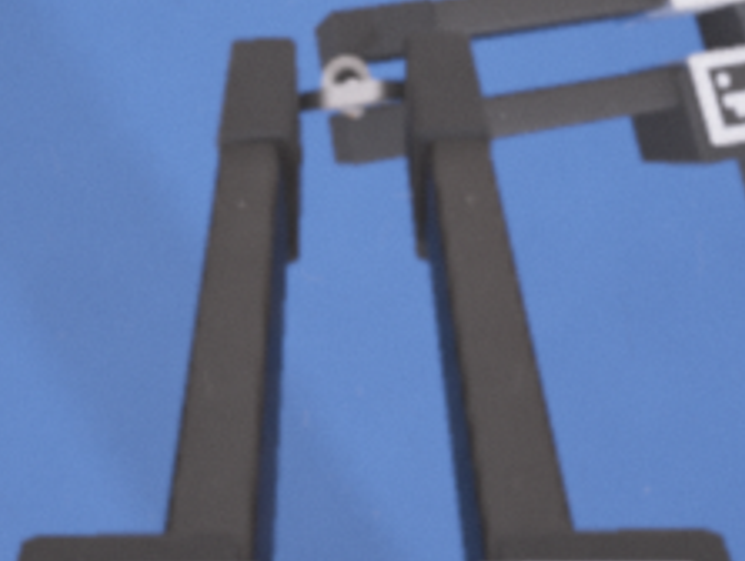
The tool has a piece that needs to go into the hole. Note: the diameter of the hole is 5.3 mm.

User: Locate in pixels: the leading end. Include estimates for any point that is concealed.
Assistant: (352, 102)

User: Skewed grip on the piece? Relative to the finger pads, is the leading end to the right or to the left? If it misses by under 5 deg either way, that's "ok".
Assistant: ok

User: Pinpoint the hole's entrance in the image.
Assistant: (347, 81)

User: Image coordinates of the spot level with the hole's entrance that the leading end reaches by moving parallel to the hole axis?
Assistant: (352, 102)

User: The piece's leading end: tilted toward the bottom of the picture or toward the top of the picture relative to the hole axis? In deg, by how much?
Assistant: down, 1.4 deg

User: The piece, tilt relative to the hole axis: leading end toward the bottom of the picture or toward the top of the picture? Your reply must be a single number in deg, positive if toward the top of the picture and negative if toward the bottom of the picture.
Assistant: -1.4

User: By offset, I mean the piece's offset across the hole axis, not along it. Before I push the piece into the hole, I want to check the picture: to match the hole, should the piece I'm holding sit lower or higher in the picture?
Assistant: higher

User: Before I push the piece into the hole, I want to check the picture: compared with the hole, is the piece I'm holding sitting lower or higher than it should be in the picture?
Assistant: lower

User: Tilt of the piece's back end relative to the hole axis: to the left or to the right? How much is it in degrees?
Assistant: right, 1.7 deg

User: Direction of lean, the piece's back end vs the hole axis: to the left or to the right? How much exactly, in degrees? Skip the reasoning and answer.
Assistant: right, 1.7 deg

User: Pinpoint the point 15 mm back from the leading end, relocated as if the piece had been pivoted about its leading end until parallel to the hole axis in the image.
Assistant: (349, 100)
